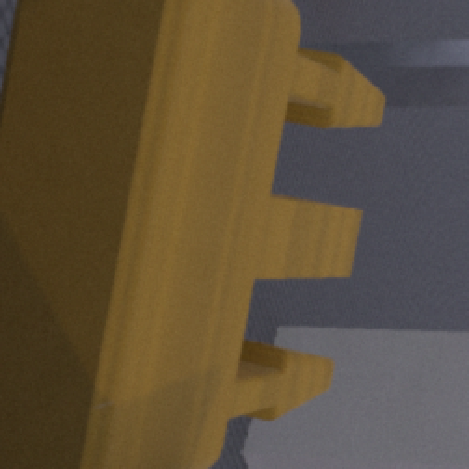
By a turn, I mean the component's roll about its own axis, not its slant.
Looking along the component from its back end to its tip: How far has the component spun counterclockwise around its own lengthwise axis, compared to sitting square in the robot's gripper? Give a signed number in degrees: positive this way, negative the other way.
-10

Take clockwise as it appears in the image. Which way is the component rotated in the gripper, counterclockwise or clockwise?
Clockwise
